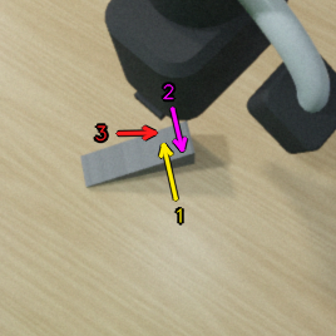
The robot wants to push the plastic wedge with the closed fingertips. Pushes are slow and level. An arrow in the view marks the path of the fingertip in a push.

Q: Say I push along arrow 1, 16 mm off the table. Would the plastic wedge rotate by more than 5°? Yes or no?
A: Yes
